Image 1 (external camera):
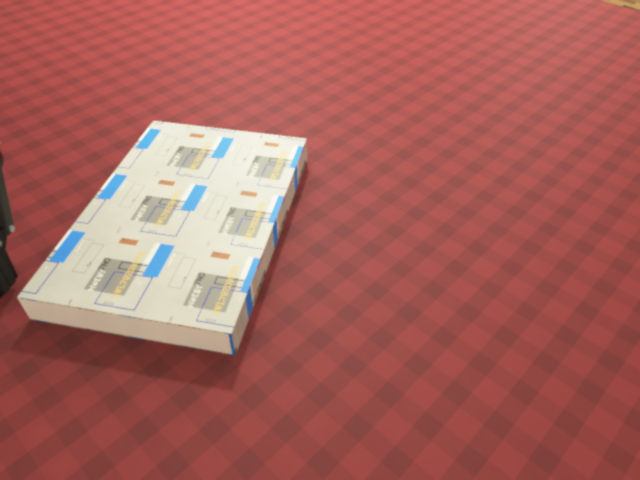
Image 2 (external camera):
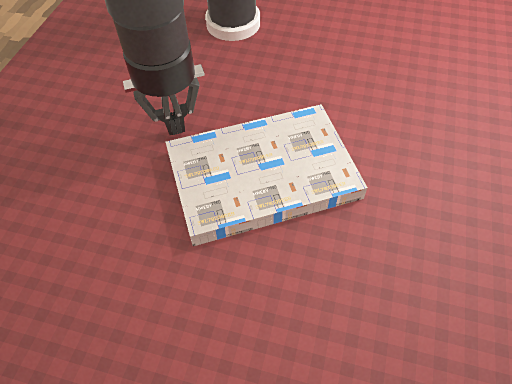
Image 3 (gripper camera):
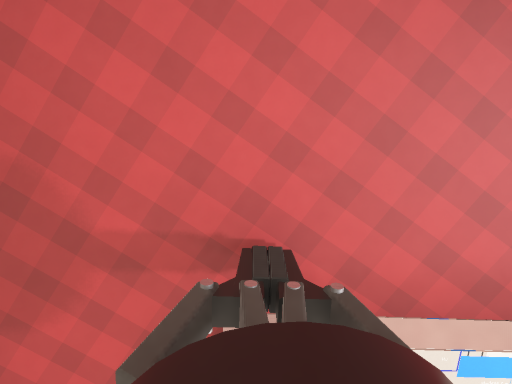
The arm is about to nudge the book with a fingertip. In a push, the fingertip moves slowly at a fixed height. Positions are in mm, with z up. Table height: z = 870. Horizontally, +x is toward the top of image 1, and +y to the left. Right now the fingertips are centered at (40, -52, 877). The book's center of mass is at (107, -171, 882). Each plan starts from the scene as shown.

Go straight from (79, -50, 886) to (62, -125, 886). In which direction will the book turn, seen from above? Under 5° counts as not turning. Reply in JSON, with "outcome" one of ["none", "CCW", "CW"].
{"outcome": "CCW"}

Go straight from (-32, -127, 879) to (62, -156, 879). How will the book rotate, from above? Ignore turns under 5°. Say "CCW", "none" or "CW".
none

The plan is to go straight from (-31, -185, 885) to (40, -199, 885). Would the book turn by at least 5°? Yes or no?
Yes

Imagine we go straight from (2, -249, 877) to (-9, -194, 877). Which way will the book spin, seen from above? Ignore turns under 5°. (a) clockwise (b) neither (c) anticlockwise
a

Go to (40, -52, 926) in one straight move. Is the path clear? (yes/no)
yes

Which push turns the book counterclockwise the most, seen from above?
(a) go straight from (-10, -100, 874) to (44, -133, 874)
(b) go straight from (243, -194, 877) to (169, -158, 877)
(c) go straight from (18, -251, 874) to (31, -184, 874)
(b)
